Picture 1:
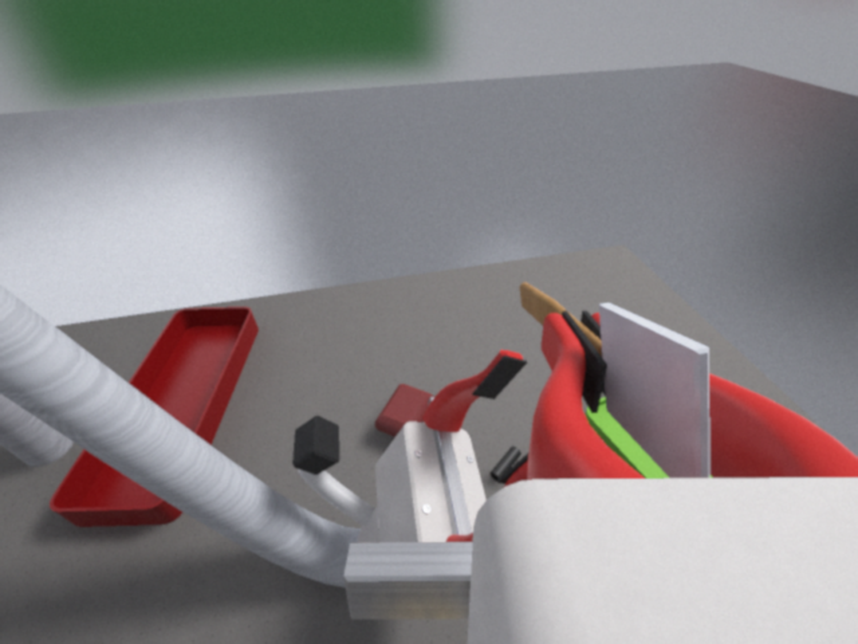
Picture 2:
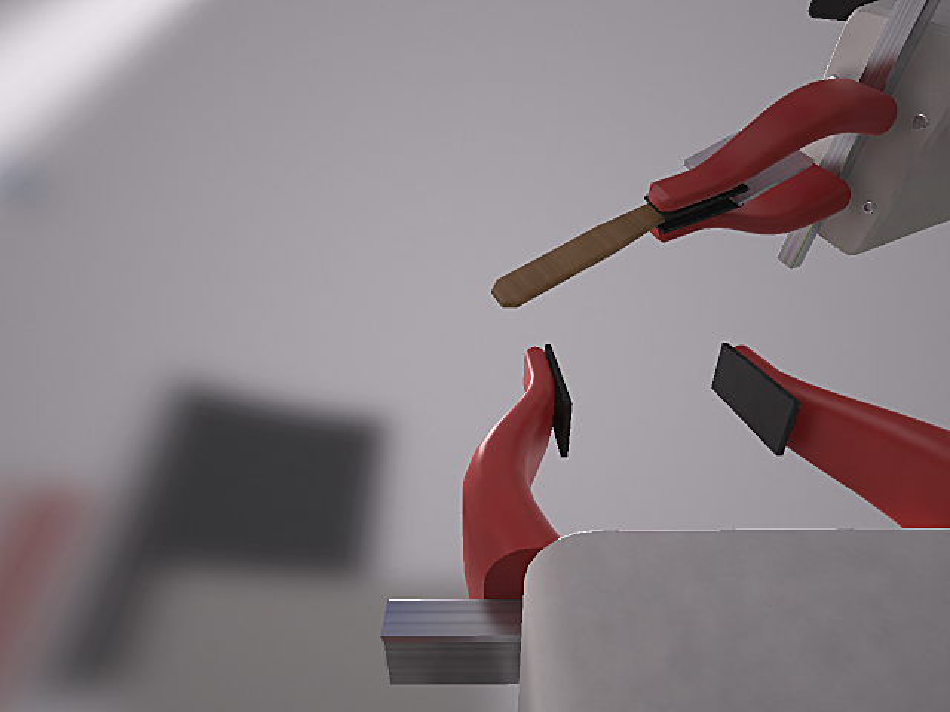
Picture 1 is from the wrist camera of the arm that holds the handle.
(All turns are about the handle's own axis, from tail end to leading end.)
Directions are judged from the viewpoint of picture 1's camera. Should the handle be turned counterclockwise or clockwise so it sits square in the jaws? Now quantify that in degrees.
Clockwise, 9 deg
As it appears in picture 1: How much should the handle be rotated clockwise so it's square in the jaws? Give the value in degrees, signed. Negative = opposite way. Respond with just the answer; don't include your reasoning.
9
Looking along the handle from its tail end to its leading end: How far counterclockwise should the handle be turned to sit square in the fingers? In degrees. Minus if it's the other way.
-9
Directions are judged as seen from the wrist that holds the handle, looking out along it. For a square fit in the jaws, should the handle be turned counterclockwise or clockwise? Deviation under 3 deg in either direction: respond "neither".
Clockwise
